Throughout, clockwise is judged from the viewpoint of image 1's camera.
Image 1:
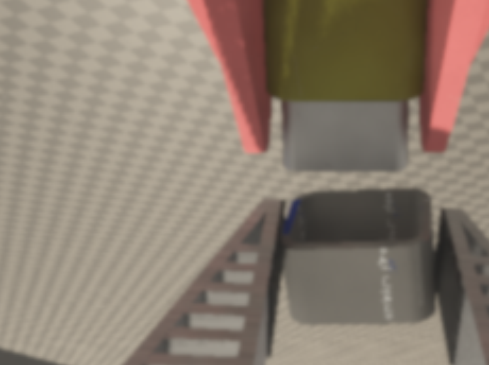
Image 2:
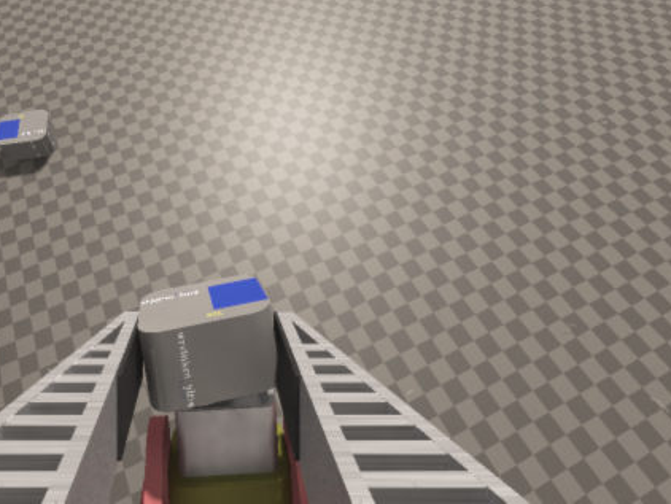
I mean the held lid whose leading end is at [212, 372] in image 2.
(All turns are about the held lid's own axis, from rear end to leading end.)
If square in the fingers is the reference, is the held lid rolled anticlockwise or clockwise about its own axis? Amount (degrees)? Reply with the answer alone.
clockwise, 6°
